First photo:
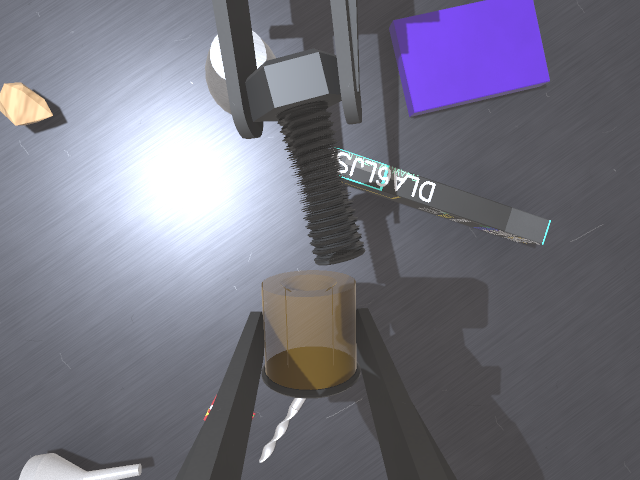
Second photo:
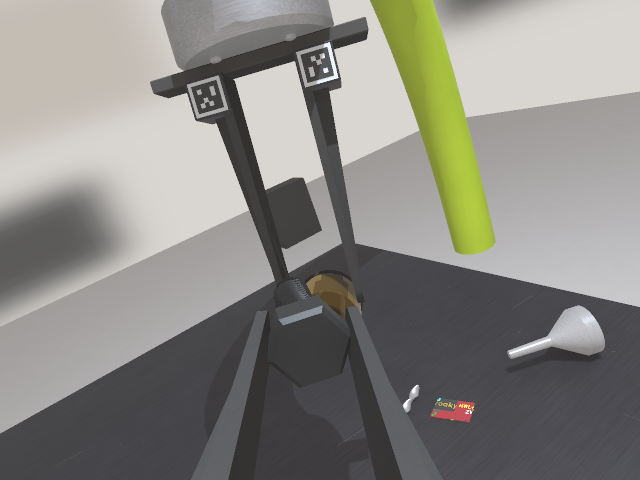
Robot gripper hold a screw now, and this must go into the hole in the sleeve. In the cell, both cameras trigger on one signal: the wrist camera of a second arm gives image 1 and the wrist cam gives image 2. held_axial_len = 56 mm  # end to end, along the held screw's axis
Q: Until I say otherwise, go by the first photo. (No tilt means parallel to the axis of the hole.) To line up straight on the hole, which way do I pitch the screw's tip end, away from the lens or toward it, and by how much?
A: Away from the lens, 3°
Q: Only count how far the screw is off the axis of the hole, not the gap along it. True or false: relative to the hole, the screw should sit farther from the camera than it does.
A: True
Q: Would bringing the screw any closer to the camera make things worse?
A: Yes
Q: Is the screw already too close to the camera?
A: Yes
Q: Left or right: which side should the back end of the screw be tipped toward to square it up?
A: Right
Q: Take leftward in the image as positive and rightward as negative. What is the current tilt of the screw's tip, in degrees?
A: -13°
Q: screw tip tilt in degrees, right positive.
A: 13
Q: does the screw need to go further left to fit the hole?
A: yes
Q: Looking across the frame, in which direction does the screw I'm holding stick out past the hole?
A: To the right.
